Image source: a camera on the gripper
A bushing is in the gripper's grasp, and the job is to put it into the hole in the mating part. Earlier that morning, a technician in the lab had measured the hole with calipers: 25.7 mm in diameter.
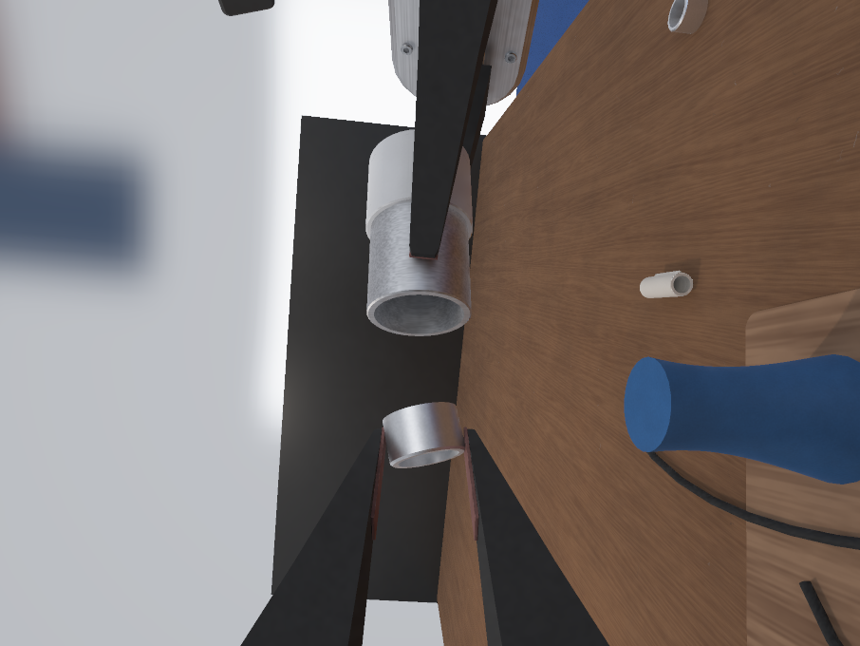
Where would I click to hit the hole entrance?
(419, 315)
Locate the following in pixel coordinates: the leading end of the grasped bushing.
(419, 414)
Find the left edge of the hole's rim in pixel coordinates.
(374, 315)
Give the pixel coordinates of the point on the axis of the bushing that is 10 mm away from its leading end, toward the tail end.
(426, 445)
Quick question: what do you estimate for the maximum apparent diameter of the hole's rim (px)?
90 px
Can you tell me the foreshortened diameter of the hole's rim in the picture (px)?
39 px
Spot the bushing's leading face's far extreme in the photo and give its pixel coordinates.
(419, 423)
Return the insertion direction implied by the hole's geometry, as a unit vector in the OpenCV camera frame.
[0.00, -0.91, 0.41]
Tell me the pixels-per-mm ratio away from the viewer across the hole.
1.5
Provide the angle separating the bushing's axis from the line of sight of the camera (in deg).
76 degrees
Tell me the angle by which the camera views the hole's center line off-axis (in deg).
64 degrees
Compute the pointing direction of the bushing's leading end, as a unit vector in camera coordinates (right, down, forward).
[-0.20, -0.90, 0.39]
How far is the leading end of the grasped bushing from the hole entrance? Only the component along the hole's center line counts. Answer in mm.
21.4 mm
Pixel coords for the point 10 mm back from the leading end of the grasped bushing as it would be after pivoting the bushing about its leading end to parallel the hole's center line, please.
(419, 446)
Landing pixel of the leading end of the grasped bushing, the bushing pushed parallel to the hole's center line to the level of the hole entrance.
(419, 351)
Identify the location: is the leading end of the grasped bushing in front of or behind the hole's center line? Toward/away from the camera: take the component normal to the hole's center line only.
behind
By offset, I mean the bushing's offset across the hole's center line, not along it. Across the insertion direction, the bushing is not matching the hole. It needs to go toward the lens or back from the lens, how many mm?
Toward the lens, 27.1 mm.
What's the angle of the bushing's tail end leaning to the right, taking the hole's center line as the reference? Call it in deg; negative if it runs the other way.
12
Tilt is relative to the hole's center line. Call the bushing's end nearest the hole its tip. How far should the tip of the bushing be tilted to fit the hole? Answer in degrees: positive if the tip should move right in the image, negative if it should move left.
+12°
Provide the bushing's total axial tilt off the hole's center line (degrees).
12 degrees
